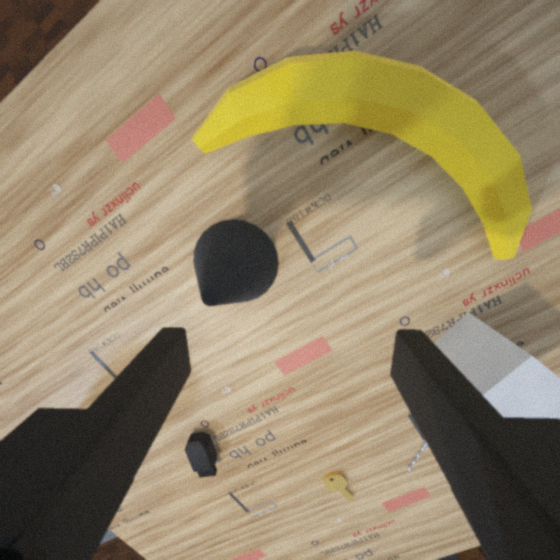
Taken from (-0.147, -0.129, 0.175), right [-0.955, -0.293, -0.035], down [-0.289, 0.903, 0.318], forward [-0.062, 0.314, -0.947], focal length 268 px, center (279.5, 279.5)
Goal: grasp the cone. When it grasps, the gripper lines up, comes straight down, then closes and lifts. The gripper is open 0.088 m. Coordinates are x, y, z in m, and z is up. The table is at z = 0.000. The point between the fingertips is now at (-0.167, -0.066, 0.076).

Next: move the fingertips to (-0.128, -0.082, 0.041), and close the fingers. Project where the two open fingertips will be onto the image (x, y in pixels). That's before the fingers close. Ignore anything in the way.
(145, 268) and (311, 268)

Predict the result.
It's held firmly, and lifts cleanly.

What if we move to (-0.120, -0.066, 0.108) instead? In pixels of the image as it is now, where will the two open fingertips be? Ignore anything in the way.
(3, 368) and (284, 373)

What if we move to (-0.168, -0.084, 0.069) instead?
(203, 308) and (407, 310)

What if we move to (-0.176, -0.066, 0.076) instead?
(208, 356) and (411, 359)

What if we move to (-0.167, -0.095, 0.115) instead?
(157, 345) and (497, 348)
